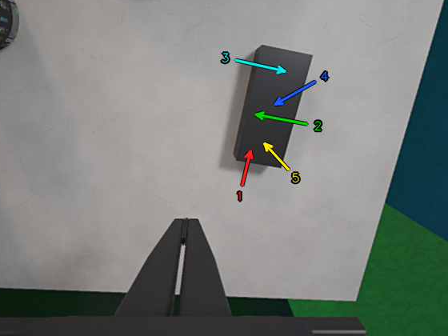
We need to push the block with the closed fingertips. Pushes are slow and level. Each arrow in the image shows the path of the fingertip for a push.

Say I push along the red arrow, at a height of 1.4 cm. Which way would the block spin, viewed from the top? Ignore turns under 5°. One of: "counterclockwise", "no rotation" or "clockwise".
no rotation
